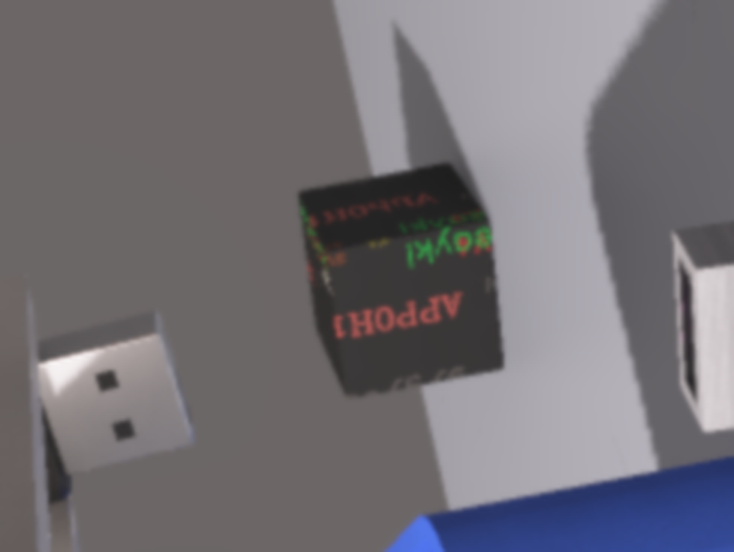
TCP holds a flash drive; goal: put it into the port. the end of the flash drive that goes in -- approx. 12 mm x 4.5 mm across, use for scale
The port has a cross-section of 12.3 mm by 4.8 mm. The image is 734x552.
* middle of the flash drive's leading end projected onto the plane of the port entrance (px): (684, 301)
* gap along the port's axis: 45 mm
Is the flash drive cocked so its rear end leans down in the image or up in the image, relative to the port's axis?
down
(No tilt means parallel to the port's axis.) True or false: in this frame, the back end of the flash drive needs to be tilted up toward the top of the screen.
True
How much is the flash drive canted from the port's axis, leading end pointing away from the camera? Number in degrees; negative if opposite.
-4
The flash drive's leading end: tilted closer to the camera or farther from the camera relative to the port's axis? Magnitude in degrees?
closer, 4°
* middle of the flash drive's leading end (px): (176, 377)
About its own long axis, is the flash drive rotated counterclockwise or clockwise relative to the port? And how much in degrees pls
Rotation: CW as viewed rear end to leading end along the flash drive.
clockwise, 2°
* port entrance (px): (688, 331)
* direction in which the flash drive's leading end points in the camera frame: [0.96, -0.25, -0.15]
